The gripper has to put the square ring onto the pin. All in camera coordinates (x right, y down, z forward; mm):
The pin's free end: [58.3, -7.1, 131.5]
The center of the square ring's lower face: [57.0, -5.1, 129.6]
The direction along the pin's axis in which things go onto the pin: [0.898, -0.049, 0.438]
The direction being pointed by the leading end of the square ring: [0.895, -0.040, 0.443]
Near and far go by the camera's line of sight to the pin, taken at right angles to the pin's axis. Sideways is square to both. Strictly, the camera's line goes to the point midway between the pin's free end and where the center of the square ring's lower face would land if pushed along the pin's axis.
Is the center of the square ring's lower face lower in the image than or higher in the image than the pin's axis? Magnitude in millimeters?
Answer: lower, 1.9 mm
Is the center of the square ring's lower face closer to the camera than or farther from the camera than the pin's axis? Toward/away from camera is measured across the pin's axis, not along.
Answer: closer
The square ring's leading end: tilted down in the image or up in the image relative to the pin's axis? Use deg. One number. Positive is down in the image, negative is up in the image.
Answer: +1
